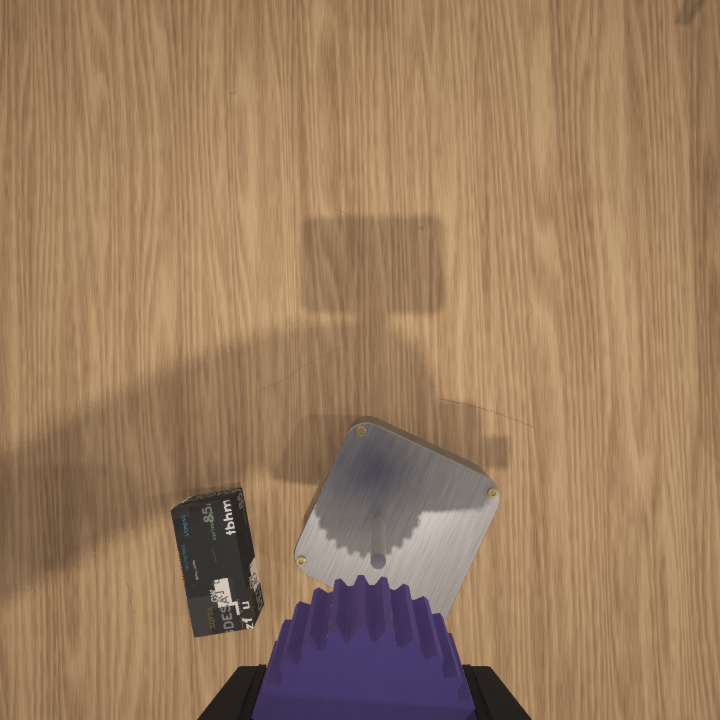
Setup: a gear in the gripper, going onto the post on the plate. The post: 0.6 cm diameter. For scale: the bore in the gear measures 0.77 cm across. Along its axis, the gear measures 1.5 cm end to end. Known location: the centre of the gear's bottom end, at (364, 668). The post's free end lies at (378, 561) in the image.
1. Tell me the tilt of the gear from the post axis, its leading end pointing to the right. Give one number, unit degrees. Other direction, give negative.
-2
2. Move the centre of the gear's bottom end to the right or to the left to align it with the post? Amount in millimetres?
Right, 3 mm
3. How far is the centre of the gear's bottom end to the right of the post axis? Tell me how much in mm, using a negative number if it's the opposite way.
-3
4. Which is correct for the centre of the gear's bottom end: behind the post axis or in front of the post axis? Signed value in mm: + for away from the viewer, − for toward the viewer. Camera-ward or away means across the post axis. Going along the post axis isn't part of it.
4
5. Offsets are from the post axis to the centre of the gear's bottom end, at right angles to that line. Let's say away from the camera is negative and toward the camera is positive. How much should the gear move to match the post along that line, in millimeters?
+4 mm
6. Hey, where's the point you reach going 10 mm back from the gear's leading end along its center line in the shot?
(364, 714)
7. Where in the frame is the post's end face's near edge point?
(378, 553)
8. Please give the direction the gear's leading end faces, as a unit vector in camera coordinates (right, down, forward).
[0.00, 0.00, 1.00]
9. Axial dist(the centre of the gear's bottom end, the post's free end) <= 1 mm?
No
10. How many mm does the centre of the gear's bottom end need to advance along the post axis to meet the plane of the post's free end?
36 mm
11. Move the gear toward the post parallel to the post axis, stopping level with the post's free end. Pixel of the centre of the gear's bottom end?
(368, 571)
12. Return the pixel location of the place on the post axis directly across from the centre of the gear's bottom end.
(378, 654)
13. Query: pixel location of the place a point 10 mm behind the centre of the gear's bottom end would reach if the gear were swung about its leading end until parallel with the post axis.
(362, 714)
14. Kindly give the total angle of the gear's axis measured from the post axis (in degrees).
3°
